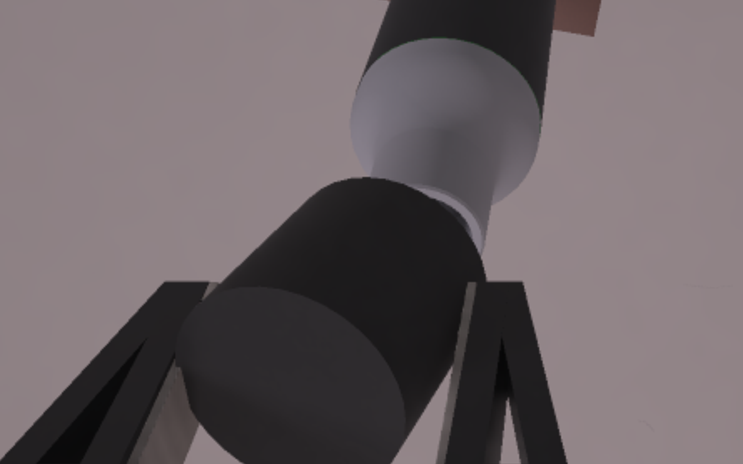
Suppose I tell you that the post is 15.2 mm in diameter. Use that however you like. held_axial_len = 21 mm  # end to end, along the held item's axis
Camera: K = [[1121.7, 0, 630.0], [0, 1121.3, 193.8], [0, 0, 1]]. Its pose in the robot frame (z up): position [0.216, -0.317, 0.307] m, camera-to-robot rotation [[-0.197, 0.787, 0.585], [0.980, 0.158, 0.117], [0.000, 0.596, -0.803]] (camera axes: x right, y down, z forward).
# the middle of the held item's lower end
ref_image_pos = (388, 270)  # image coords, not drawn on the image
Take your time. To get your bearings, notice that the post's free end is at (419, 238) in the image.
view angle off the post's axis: 40.0 degrees
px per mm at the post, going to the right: 8.6
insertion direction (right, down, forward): [0.00, -0.60, 0.80]
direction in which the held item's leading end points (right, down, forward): [0.22, -0.45, 0.87]
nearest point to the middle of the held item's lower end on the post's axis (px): (395, 340)
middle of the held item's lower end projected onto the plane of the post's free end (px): (414, 171)
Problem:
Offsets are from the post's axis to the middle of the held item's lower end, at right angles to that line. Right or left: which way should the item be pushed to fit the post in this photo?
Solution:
It should be pushed to the right.
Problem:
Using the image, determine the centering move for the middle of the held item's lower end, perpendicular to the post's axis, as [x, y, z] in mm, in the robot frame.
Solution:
[9.6, 1.4, 0.0]
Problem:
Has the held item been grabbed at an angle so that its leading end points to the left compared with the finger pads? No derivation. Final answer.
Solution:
no
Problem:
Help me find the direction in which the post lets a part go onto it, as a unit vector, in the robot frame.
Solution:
[0.00, 0.00, -1.00]
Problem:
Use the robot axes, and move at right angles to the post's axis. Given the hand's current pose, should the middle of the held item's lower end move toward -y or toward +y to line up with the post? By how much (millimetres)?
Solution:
+y, 1.4 mm
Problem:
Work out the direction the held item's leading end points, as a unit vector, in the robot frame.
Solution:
[0.11, 0.25, -0.96]
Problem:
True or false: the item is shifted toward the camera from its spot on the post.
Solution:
True
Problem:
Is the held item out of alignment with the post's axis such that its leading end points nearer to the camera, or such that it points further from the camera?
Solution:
further
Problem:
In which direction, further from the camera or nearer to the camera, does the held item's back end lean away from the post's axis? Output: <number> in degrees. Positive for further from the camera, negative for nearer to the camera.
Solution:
-4.9
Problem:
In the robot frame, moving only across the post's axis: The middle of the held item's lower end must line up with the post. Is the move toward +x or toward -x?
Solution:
+x
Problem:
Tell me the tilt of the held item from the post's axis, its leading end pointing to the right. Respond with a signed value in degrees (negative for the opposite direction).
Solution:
15.1
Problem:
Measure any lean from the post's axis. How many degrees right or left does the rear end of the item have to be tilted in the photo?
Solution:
15.1° right.
